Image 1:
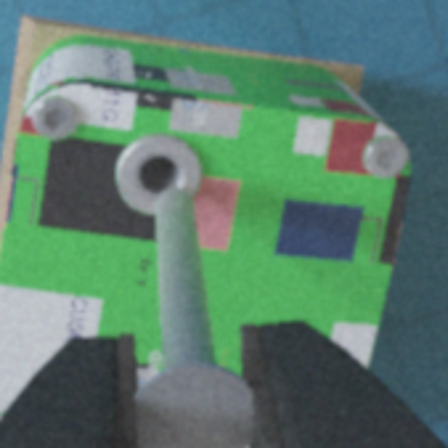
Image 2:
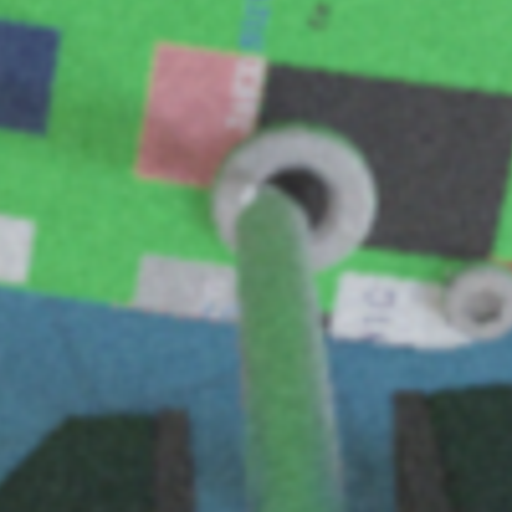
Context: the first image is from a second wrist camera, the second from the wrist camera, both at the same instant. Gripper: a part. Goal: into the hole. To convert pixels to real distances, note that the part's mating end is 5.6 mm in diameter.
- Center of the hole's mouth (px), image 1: [159, 176]
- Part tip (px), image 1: [172, 186]
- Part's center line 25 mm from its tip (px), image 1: [179, 250]
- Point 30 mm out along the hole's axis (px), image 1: [173, 247]
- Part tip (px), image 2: [266, 189]
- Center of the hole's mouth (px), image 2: [292, 206]
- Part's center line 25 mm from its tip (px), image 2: [278, 320]
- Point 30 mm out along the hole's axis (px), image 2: [295, 383]
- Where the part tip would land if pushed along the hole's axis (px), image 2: [266, 188]
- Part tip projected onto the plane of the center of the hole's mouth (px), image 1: [172, 186]
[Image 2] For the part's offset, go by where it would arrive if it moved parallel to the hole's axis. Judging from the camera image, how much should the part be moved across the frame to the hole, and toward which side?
2 mm toward the right
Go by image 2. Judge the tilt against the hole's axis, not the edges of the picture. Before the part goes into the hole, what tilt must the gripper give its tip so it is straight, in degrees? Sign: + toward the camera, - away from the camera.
+1.7°
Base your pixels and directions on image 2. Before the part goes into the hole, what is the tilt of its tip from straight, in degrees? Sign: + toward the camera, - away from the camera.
-1.7°
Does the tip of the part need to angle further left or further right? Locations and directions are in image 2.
Further right
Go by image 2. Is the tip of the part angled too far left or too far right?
Too far left
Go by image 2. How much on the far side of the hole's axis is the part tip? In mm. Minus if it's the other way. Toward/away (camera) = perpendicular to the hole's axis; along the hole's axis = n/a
-2
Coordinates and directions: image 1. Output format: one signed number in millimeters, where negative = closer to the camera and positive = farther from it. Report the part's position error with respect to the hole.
2
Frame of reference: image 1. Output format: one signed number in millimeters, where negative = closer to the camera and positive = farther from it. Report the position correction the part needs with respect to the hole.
-2
